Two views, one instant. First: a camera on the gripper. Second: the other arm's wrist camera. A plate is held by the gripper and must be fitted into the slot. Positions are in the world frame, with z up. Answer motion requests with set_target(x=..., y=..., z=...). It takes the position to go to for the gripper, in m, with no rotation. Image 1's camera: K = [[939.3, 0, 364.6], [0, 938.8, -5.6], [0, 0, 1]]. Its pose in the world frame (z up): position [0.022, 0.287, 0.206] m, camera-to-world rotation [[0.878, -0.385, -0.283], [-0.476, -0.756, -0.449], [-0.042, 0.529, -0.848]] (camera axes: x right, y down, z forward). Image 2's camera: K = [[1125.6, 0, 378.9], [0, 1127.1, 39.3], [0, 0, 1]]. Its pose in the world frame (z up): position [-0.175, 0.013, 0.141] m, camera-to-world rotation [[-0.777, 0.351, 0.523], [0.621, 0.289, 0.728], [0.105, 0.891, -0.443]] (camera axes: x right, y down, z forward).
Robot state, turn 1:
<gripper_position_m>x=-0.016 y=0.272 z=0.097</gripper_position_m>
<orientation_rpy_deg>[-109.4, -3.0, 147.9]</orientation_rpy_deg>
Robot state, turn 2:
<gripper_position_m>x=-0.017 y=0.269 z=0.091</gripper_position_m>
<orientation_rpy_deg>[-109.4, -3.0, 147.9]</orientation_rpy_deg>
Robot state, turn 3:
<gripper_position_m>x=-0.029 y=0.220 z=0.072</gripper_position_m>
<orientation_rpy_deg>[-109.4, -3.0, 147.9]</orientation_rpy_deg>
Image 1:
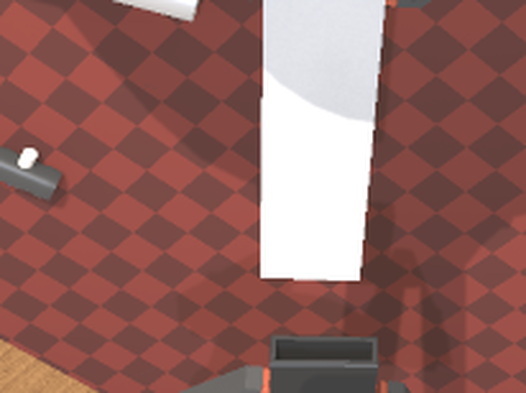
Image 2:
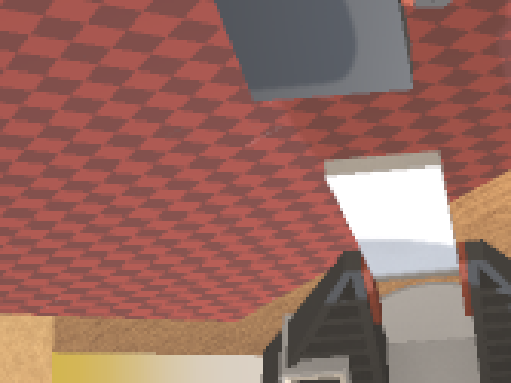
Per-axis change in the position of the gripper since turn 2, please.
x=-0.012 y=-0.049 z=-0.019

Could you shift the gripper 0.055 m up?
set_target(x=-0.029, y=0.220, z=0.127)

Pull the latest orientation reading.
[-109.4, -3.0, 147.9]
